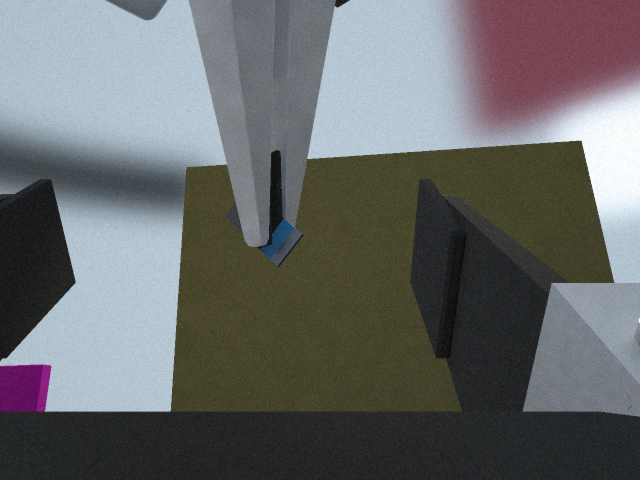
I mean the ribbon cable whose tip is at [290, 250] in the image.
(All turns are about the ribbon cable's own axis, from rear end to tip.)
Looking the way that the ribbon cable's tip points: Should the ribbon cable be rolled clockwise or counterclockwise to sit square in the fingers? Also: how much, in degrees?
clockwise, 16°

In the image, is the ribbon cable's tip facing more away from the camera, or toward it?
toward

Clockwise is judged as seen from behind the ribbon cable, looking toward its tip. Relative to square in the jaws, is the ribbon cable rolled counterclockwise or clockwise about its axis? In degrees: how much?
counterclockwise, 16°

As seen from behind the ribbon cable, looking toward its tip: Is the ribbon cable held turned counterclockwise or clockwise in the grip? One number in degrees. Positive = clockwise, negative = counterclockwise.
-16

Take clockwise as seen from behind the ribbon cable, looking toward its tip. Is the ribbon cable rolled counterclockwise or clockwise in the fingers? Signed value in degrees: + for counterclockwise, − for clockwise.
16
